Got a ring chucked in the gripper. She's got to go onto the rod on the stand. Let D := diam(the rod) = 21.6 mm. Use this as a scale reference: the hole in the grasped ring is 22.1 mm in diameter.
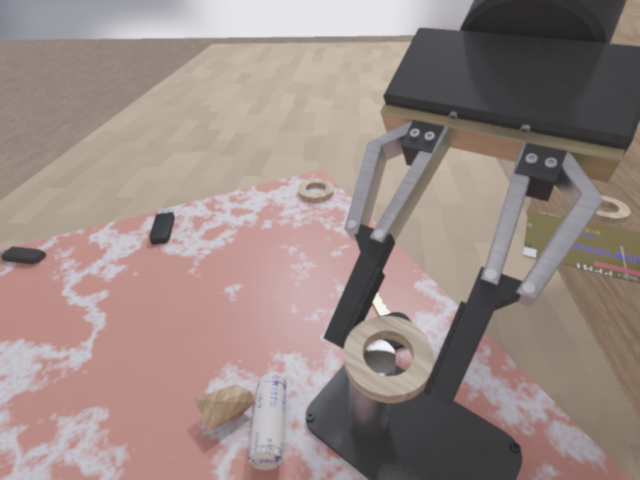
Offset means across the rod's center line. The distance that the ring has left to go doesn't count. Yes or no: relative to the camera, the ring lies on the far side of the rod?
No
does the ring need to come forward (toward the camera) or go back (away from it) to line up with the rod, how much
back, 6.2 mm
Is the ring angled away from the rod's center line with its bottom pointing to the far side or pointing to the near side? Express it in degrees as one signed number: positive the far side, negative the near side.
5
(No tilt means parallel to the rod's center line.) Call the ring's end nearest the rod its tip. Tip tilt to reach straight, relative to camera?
5° toward the camera.
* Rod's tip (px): (373, 356)
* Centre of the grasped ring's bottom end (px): (387, 360)
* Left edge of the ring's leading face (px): (345, 354)
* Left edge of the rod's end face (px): (350, 353)
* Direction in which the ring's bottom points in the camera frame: [0.09, 0.74, 0.67]
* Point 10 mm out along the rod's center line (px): (374, 343)
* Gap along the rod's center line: 7.7 mm
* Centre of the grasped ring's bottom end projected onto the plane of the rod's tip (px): (386, 370)
